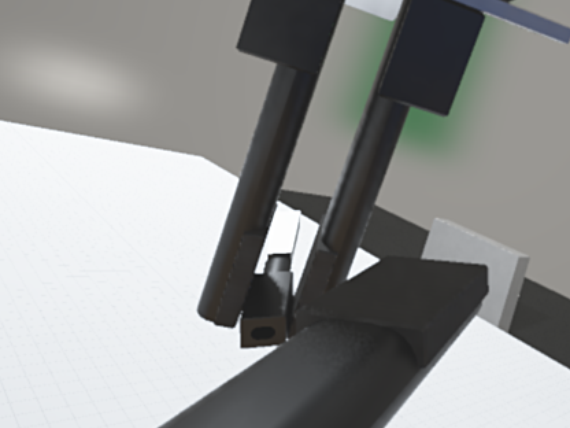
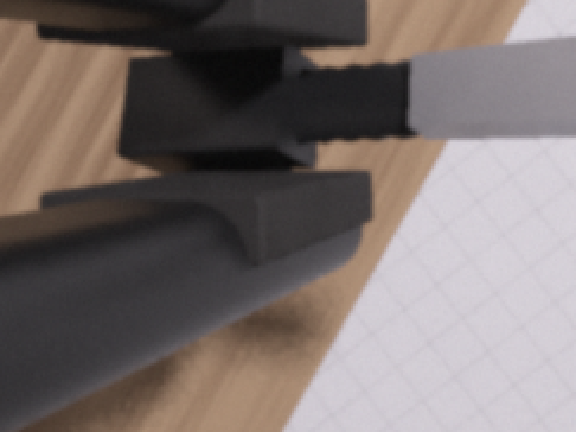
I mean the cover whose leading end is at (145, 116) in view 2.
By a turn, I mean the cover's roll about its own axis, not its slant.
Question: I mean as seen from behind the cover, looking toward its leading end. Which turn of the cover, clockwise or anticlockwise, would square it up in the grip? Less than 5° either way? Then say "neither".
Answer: anticlockwise

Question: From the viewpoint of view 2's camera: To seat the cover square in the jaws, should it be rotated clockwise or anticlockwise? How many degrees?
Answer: 17° anticlockwise
